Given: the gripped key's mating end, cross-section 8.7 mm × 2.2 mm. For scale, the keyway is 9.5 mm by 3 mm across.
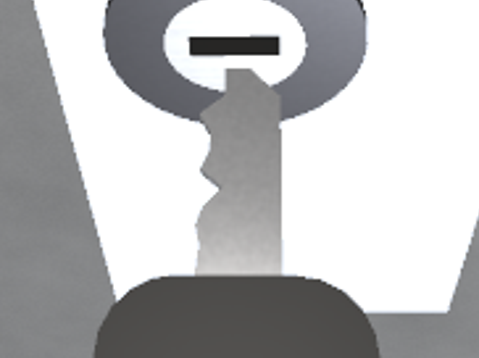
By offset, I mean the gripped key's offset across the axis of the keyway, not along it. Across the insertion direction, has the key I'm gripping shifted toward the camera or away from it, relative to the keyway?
It has shifted away from the camera.
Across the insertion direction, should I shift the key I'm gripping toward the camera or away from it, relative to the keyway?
I should shift it toward the camera.
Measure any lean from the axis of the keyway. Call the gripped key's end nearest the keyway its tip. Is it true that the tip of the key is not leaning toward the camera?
No
